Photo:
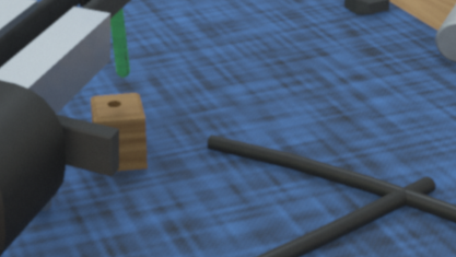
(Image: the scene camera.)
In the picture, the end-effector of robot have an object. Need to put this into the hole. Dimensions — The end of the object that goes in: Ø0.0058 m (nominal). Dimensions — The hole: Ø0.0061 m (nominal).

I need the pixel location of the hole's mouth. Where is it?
(114, 104)
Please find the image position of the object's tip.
(123, 76)
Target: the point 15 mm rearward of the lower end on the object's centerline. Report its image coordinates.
(119, 43)
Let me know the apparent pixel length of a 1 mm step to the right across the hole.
2.4
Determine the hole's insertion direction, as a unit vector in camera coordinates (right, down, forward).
[0.08, 0.91, 0.41]
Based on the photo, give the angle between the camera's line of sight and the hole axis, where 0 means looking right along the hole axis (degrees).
62.6
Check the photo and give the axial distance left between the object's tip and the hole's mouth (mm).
13
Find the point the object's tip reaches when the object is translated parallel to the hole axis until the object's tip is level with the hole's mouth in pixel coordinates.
(125, 104)
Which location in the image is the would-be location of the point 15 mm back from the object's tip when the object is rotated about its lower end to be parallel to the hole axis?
(122, 43)
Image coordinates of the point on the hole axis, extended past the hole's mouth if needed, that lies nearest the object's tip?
(112, 76)
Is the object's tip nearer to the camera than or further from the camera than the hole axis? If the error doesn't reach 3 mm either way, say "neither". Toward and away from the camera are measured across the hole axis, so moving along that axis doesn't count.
neither
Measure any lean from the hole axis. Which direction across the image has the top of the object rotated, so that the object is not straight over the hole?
Left
